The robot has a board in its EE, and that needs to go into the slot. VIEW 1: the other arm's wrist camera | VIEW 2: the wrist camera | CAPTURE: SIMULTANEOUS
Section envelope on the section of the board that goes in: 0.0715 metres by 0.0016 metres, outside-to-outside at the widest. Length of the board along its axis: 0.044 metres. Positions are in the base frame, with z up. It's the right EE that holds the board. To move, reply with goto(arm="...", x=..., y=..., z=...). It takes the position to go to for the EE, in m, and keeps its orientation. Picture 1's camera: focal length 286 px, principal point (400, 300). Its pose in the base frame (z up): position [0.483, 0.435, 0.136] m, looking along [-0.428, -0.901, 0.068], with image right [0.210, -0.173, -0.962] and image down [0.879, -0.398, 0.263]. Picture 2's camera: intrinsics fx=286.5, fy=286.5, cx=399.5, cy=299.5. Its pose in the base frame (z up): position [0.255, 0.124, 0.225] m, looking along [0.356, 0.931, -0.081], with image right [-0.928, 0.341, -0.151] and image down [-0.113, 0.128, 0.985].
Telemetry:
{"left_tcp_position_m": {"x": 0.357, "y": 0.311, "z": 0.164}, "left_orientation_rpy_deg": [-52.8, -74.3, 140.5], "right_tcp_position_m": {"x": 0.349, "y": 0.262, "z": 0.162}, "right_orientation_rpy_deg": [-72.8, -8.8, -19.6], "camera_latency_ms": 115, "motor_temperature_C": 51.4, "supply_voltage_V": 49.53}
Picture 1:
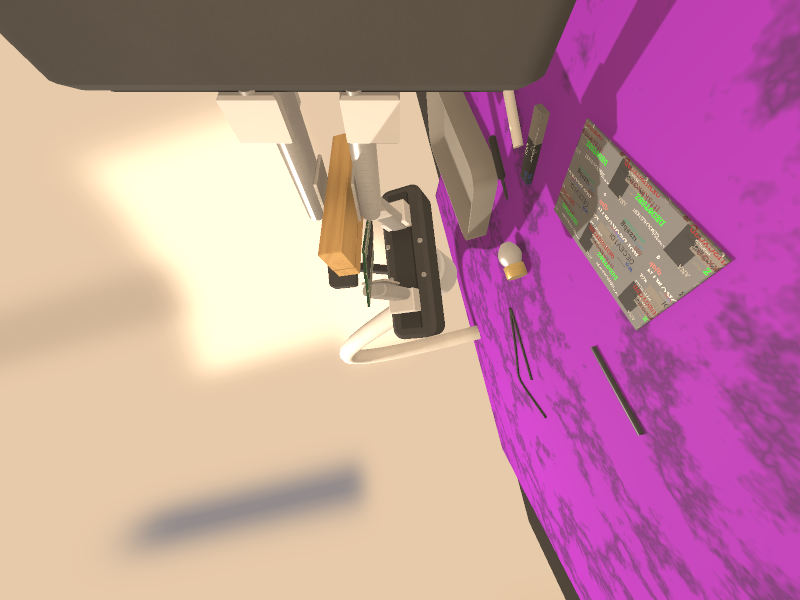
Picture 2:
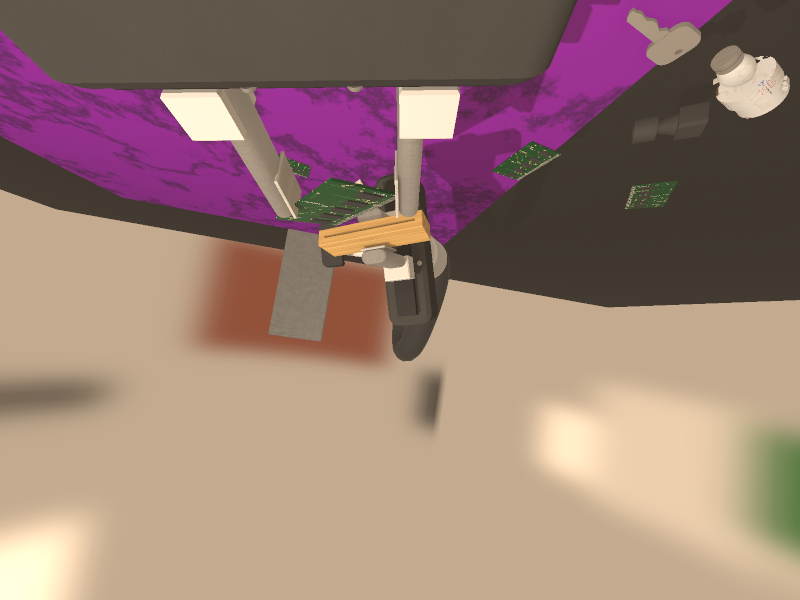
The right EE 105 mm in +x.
goto(arm="right", x=0.454, y=0.262, z=0.162)
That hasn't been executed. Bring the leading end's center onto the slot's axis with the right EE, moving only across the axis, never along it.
goto(arm="right", x=0.357, y=0.262, z=0.163)
